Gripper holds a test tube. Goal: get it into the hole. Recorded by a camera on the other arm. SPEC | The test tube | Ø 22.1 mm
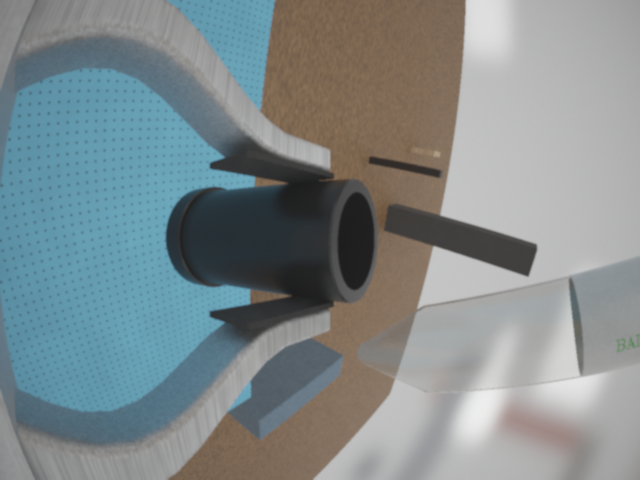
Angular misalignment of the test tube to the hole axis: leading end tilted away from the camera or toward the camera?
Away

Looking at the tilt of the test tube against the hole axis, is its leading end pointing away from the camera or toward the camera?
Away

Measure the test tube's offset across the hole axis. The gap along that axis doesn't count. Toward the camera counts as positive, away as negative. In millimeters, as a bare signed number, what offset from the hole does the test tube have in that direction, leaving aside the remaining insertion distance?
-9.9

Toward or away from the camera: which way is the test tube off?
Away from the camera

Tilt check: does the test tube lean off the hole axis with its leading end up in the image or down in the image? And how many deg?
Down, 13 deg

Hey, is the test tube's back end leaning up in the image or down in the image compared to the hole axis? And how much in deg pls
Up, 13 deg
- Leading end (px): (363, 353)
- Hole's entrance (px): (358, 241)
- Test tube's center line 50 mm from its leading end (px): (553, 331)
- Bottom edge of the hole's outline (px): (353, 290)
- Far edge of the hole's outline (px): (374, 250)
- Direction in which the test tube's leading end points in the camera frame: [-0.76, 0.24, 0.61]
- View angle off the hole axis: 68 deg
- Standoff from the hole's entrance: 1.2 mm
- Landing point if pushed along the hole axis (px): (358, 352)
